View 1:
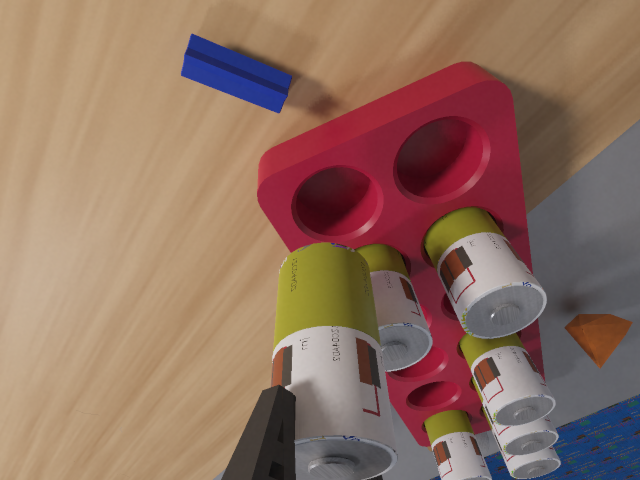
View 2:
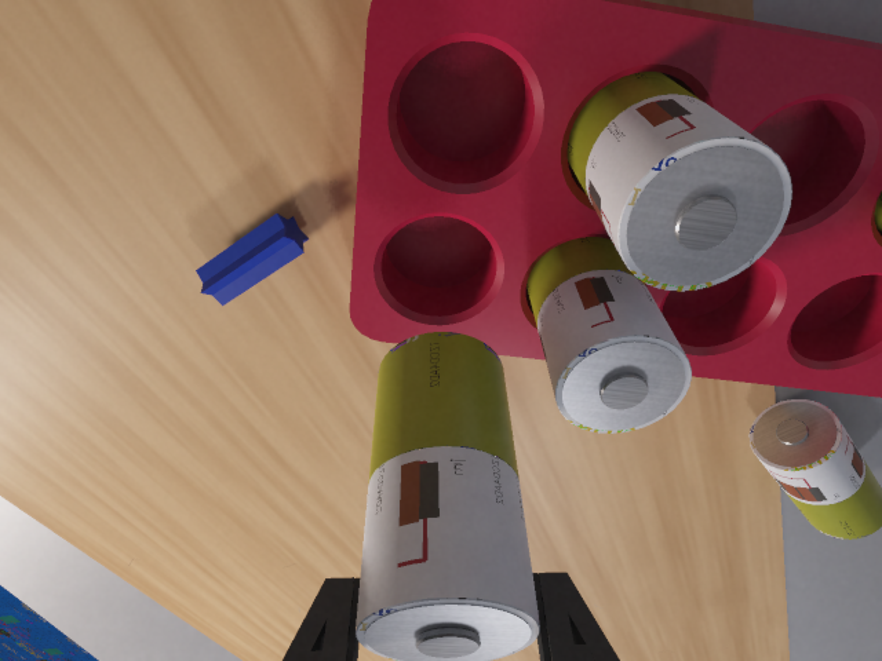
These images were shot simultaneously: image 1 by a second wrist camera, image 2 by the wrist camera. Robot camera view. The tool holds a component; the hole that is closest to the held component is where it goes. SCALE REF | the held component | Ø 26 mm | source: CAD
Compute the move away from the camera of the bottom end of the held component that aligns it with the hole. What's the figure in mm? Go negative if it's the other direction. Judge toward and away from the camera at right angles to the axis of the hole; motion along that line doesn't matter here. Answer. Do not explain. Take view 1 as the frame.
-3.5
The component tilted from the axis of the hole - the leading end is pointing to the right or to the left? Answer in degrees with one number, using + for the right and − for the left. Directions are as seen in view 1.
5
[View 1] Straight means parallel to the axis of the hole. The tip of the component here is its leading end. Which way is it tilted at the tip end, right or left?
right
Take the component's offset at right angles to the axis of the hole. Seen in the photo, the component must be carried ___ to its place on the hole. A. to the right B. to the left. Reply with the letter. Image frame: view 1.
A
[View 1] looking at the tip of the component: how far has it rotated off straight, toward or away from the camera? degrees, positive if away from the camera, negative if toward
-3°
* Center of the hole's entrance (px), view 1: (337, 206)
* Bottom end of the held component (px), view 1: (324, 274)
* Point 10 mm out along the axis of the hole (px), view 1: (341, 224)
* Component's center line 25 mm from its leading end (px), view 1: (327, 351)
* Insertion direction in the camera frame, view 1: [-0.09, -0.63, 0.77]
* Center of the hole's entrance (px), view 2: (439, 273)
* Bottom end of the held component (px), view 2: (441, 376)
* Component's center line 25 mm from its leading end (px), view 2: (443, 481)
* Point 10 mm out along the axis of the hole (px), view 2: (439, 296)
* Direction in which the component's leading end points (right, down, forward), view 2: [-0.02, -0.68, 0.74]
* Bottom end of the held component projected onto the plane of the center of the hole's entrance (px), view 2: (439, 303)
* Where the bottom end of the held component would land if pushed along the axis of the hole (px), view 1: (316, 219)
